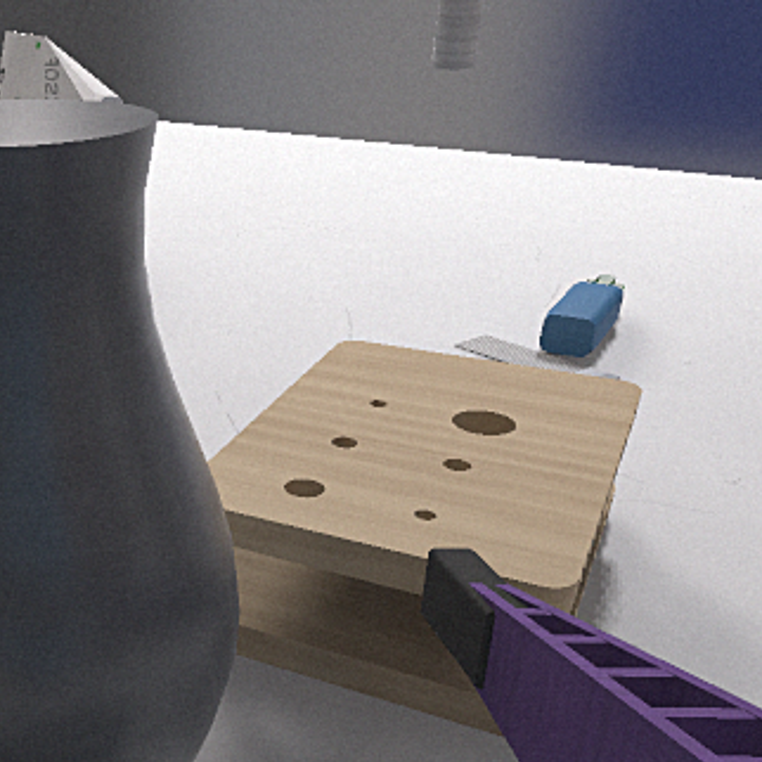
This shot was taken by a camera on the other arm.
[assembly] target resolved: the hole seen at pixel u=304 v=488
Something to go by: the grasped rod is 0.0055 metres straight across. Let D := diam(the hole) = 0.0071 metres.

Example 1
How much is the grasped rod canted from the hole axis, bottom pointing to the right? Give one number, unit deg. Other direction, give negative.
0

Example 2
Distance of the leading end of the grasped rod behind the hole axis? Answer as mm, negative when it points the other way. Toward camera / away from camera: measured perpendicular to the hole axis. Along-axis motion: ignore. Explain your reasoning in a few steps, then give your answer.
Bottom at [452, 67], hole at [304, 488]
Gap along the axis ≈ 67.0 mm
Pushed straight in, it lands at [390, 512]
Its miss has a component of 16.8 px toward the viewer
Scale that way ≈ 2.72 px/mm
Offset = 16.8 / 2.72 = 6.2 mm
So: -6.2

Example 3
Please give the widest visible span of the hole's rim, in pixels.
41

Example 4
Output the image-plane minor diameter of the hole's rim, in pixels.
18
